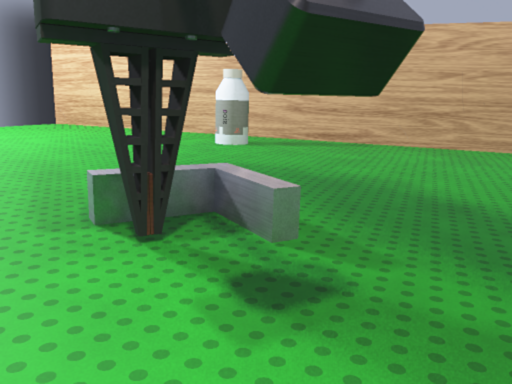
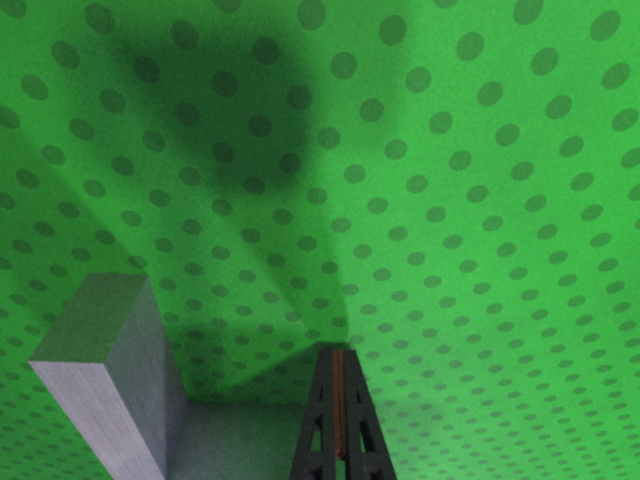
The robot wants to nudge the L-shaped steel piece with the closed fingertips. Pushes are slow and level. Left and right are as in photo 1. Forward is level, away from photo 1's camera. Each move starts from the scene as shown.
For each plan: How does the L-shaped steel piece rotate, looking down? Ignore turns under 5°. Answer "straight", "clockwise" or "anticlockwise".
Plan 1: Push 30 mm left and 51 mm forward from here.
clockwise
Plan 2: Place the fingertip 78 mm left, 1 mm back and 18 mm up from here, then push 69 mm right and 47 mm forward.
clockwise
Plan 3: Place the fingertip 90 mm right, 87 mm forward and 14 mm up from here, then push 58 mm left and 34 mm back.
straight
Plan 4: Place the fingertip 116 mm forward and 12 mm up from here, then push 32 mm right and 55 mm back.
clockwise
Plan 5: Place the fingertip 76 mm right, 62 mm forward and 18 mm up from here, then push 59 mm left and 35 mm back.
clockwise
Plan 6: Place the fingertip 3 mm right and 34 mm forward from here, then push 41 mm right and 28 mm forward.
straight
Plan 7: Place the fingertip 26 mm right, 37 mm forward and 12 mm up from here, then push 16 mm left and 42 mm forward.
straight
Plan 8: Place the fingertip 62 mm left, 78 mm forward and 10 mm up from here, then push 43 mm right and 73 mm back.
anticlockwise
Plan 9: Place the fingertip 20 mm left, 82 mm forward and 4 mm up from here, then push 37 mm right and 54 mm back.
anticlockwise
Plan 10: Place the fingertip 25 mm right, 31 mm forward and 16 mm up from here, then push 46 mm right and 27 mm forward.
anticlockwise
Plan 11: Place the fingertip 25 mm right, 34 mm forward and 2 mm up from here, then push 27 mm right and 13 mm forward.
anticlockwise
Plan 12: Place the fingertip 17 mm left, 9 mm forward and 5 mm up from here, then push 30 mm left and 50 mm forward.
clockwise
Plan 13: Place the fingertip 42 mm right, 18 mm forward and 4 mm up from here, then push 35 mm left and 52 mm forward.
straight
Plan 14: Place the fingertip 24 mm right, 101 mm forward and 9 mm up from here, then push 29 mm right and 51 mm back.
clockwise
